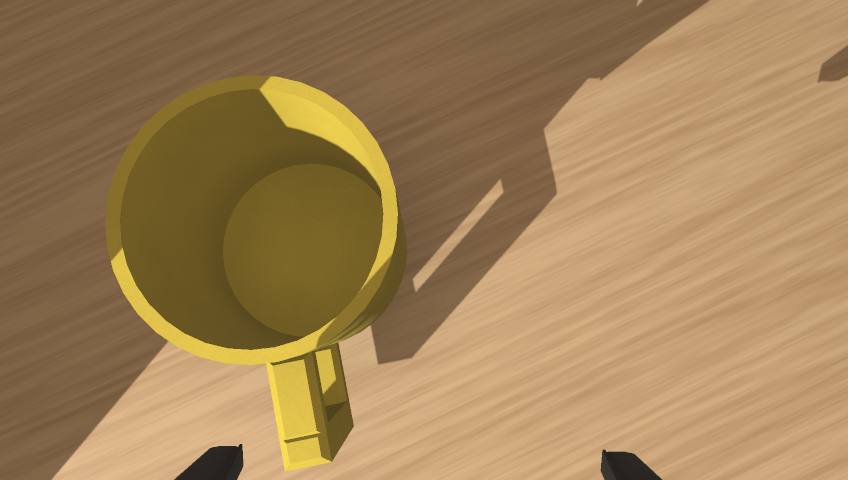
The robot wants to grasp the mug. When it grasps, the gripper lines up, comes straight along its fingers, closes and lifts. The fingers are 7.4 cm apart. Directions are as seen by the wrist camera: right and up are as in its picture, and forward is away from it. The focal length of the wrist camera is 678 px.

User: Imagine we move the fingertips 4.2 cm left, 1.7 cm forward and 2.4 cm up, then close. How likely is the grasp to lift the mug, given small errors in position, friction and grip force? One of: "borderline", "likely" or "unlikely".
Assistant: unlikely

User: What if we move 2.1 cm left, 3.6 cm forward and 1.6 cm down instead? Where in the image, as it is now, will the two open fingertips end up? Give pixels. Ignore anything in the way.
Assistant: [199, 472] and [485, 476]

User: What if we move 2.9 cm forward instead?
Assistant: [274, 417] and [570, 421]

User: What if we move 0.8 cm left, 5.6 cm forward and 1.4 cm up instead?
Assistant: [269, 345] and [524, 349]
